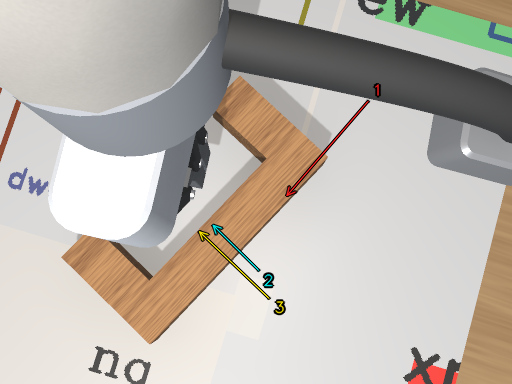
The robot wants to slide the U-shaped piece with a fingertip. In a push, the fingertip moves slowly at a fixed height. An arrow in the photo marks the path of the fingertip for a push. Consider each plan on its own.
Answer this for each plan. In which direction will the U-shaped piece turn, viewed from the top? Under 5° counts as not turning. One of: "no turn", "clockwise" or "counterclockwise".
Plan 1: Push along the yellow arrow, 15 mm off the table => clockwise
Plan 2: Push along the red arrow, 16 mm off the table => clockwise
